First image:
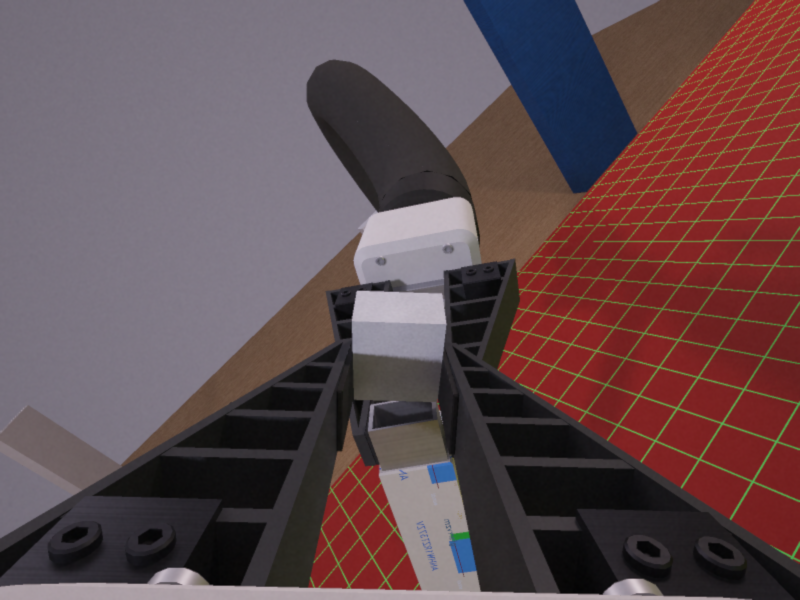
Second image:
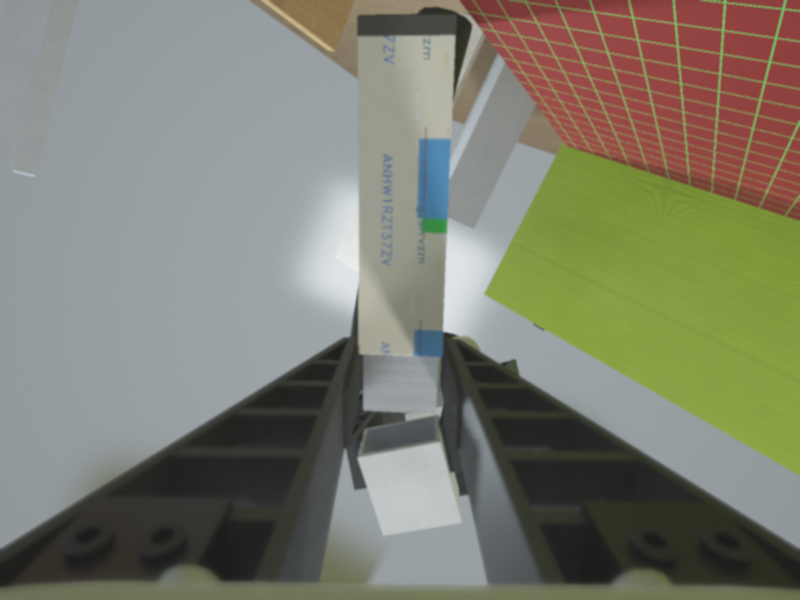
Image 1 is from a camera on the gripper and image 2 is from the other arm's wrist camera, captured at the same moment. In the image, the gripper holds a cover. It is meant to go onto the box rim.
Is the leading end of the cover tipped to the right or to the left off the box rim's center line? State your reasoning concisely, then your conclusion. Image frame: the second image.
Leading end at (399, 434)
20 mm back along its center line: (415, 488)
If it were straight, that would be at (398, 492)
The difference has a component of 17.1 px to the right
At about 3.17 px/mm, that's 17.1 / 3.17 = 5.4 mm
Its tail end leans asin(5.4 / 20) = 16° that way, so its leading end points to the left
Answer: Left
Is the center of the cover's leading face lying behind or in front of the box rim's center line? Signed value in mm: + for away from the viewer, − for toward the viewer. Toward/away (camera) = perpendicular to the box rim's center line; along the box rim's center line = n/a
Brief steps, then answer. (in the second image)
The second image: leading end at (399, 434), box rim at (400, 403)
The first image: leading end at (396, 383), box rim at (402, 411)
Let g be the gap along the axis, d the offset away from the second image's camera, and s the offset to the right in the second image
s ≈ -0.2 mm
In the second image it looks 9.3 mm out along the axis: 0.91 g - 0.42 d = 9.3
In the first image it looks 8.7 mm out along the axis: 0.75 g - 0.63 d - 0.18 s = 8.7
Solving: g = 8.6 mm, d = -3.5 mm
Answer: -3.5
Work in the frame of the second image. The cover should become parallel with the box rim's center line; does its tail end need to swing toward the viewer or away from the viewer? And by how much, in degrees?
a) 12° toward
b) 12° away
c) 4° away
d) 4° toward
d
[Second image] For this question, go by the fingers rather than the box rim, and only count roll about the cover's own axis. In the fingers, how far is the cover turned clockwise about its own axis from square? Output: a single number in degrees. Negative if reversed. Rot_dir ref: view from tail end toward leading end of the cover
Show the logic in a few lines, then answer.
Across its leading end, its midline runs from (361, 442) to (439, 426)
Square in the fingers, that would run from (361, 442) to (439, 426)
So it's rolled about 0°
Answer: 0
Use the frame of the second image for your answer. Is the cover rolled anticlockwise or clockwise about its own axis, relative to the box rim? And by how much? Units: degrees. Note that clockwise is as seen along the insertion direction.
0°
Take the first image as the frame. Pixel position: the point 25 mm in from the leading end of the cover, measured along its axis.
(398, 318)
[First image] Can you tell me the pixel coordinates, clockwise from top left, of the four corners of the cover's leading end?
(358, 366), (434, 368), (437, 402), (354, 400)
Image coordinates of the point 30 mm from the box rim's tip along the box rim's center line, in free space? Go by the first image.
(378, 333)
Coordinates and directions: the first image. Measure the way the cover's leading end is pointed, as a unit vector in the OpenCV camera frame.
[-0.04, 0.84, 0.54]
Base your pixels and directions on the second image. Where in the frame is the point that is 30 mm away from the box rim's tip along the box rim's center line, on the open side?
(399, 489)
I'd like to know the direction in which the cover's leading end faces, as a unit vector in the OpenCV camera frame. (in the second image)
[-0.25, -0.93, -0.25]
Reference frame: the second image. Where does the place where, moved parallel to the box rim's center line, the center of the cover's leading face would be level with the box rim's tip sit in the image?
(400, 408)
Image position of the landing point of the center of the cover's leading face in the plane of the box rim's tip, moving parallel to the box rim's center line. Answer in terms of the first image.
(402, 404)
